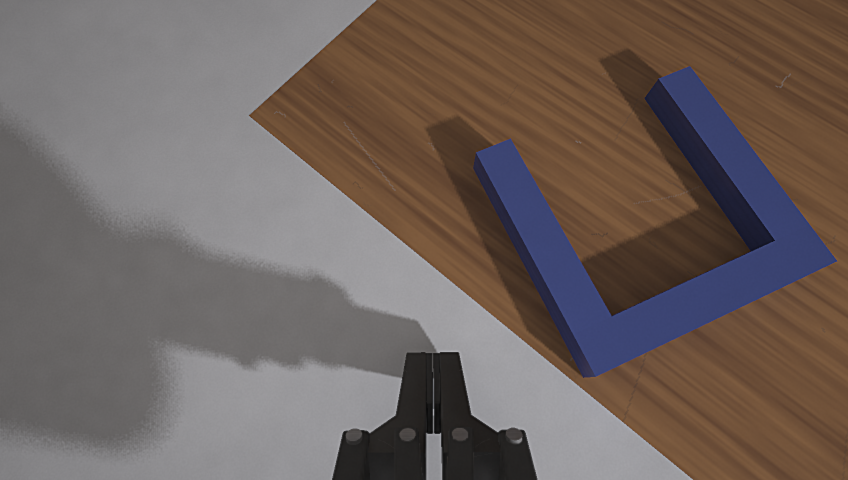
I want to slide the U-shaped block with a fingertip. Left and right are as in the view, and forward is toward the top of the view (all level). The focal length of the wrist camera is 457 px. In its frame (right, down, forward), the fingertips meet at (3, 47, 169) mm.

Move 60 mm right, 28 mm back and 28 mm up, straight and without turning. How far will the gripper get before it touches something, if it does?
All the way
